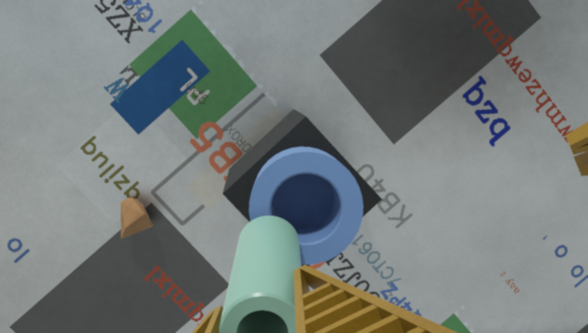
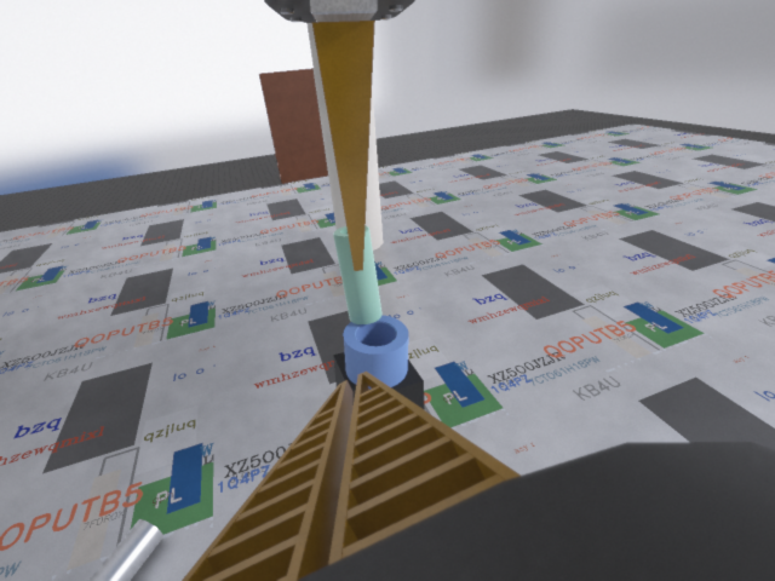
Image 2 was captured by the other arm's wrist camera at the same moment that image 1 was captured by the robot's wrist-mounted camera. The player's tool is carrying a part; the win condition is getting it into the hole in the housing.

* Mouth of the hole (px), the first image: (306,208)
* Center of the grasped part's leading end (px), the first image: (268,244)
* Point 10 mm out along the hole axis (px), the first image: (307,214)
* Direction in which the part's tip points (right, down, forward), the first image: [-0.02, -0.23, 0.97]
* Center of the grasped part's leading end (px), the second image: (365,315)
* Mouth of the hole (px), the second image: (376,333)
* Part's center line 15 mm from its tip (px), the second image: (362,293)
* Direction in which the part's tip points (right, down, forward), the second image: [0.13, 0.88, 0.46]
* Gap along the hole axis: 1.5 mm
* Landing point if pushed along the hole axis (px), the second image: (365,317)
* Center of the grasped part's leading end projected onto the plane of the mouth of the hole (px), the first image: (268,243)
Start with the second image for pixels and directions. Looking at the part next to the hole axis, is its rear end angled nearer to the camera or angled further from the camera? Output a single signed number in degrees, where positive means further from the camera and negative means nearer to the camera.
4
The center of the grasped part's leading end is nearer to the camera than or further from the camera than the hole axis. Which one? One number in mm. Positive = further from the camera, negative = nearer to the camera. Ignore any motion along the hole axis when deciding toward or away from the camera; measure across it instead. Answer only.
15.5
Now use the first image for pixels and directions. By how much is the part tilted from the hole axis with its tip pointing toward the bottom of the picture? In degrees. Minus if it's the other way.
-8
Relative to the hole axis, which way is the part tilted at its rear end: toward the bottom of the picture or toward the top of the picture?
Down
